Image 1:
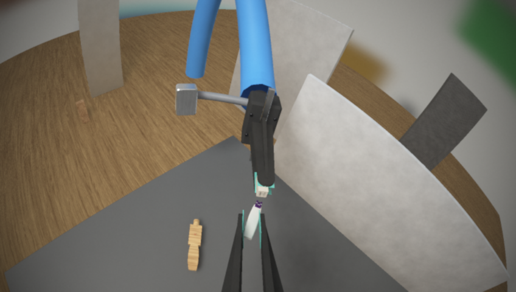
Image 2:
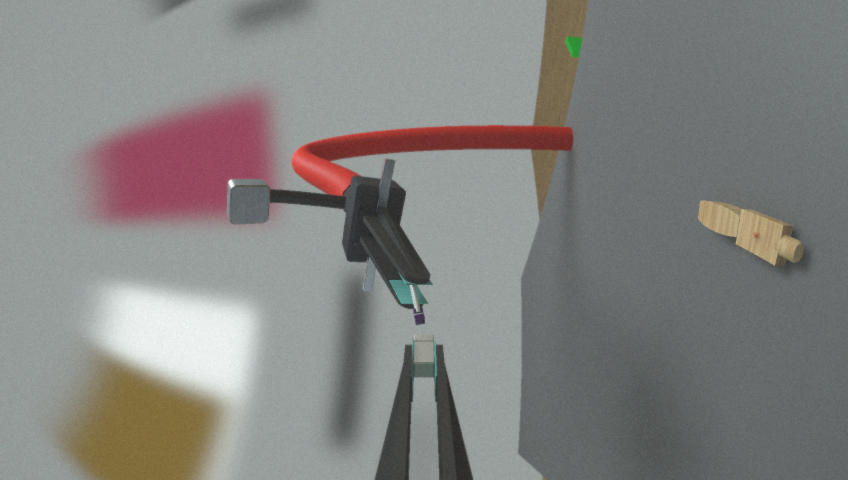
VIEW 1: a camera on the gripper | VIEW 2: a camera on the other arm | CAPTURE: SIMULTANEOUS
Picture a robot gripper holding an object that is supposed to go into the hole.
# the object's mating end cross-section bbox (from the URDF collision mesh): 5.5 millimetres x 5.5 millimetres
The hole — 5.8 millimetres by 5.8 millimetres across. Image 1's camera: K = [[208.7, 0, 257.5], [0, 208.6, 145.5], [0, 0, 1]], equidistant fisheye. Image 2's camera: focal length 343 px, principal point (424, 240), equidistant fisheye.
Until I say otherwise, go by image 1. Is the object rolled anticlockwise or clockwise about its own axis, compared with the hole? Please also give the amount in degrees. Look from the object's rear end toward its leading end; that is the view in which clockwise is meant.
Unclear from this view: probably between 11 deg clockwise and 18 deg anticlockwise. I'd look again from closer, or from another side.
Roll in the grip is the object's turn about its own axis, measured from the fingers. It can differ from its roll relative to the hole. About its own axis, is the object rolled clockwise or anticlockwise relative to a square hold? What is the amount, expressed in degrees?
Can't tell exactly from this view: somewhere between 42 deg clockwise and 13 deg clockwise. A closer look or another angle would help.
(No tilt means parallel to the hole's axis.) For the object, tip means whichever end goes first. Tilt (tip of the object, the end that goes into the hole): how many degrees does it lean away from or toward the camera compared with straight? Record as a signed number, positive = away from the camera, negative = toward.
14°
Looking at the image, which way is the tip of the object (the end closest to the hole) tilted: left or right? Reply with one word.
right
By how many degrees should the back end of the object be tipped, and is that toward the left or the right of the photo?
13°, toward the right.
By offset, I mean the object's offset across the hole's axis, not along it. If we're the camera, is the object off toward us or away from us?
toward us
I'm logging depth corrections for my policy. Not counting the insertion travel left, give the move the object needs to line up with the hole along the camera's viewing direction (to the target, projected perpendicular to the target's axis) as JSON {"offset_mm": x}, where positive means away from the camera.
{"offset_mm": 3.1}
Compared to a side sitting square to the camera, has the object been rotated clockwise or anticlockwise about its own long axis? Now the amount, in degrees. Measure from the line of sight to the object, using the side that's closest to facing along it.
Hard to tell from this view: somewhere between 36 deg clockwise and 32 deg anticlockwise. I'd look again from closer, or from another side.
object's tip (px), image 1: (258, 203)
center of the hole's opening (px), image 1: (262, 194)
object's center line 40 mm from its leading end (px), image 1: (248, 234)
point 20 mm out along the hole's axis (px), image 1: (263, 210)
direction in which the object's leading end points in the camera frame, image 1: [0.21, -0.41, 0.89]
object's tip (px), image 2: (420, 321)
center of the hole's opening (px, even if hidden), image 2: (424, 341)
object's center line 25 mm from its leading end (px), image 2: (413, 290)
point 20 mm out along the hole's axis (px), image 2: (424, 321)
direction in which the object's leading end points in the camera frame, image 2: [0.17, 0.58, -0.79]
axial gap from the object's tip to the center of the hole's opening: 13.0 mm
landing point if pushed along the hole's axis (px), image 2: (420, 334)
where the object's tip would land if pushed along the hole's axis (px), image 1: (258, 192)
